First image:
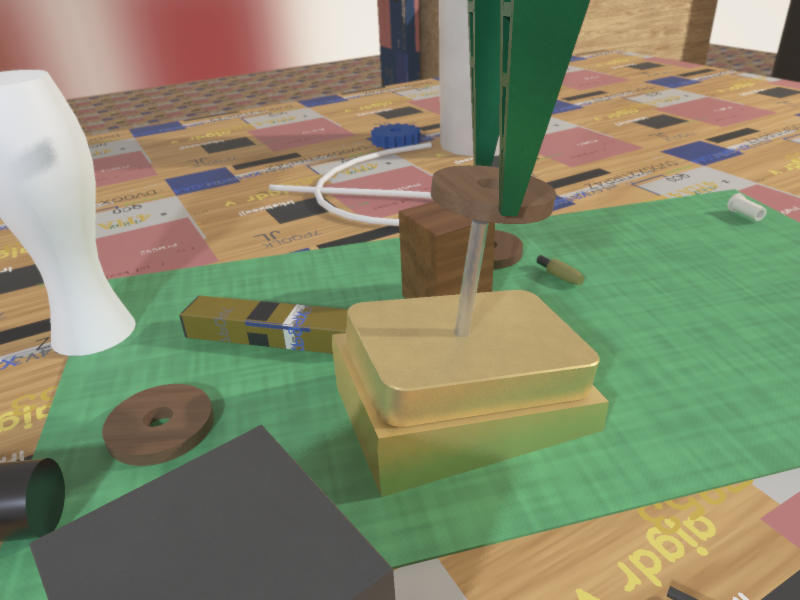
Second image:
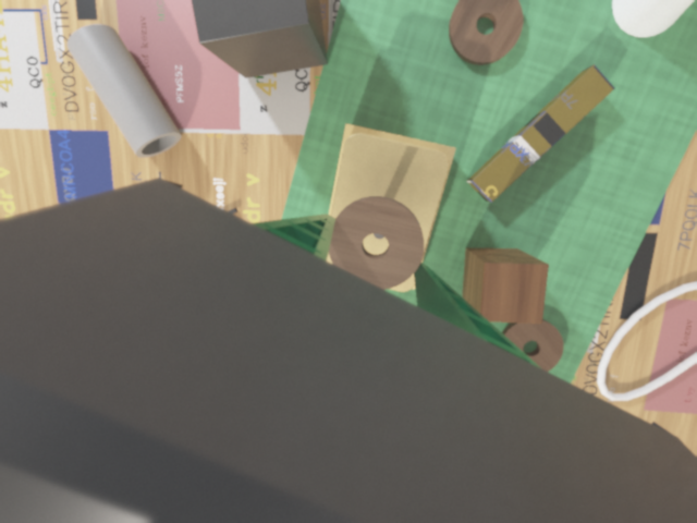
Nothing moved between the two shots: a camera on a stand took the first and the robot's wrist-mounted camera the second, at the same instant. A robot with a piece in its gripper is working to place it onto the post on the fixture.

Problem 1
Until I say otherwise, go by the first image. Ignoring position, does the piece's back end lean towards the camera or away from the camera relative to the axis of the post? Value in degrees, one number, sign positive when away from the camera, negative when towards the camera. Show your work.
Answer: Leading end at [491, 201]
10 mm back along its center line: [495, 173]
If it were straight, that would be at [495, 173]
The difference has a component of 0.0 px away from the camera
At about 0.83 px/mm, that's 0.0 / 0.83 = 0.0 mm
Its back end leans asin(0.0 / 10) = 0° that way
Answer: 0
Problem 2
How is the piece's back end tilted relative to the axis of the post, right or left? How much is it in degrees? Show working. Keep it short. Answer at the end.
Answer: Leading end at [491, 201]
10 mm back along its center line: [495, 173]
If it were straight, that would be at [495, 173]
The difference has a component of 0.1 px right
At about 2.92 px/mm, that's 0.1 / 2.92 = 0.0 mm
Its back end leans asin(0.0 / 10) = 0° that way
Answer: 0°
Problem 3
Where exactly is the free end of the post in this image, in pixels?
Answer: [480, 221]
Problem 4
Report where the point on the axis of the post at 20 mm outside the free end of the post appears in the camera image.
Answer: [489, 166]
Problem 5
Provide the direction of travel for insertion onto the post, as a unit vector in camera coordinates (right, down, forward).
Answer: [-0.10, 0.88, 0.47]
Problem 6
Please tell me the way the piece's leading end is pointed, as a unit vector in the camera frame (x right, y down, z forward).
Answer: [-0.10, 0.88, 0.47]
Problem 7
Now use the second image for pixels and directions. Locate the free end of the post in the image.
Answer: [379, 233]
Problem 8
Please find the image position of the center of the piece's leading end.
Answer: [375, 242]
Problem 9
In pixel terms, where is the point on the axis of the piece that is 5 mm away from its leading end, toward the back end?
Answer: [375, 245]
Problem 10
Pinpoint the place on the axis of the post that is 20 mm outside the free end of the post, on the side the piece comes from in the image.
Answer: [377, 245]
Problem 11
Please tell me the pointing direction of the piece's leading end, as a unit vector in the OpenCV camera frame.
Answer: [0.11, -0.34, 0.93]
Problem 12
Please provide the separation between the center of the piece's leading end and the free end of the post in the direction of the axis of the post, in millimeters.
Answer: 7.8
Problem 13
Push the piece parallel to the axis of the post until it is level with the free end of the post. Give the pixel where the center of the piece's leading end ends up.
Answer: [376, 237]
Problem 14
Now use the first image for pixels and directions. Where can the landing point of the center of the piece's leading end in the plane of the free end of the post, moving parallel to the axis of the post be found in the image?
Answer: [487, 221]
